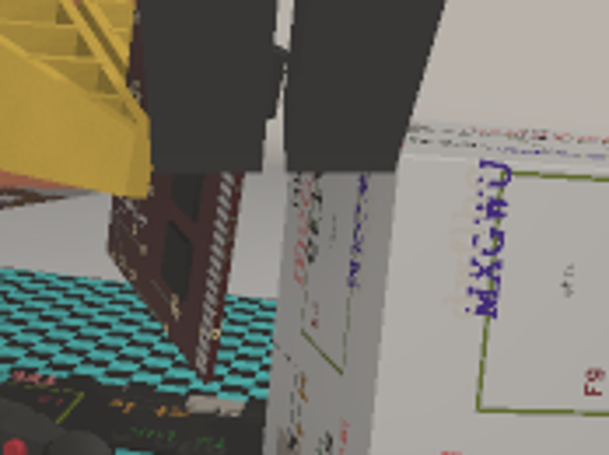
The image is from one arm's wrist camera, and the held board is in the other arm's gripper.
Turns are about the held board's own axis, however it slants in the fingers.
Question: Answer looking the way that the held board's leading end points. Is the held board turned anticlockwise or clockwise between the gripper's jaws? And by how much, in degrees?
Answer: 4° clockwise
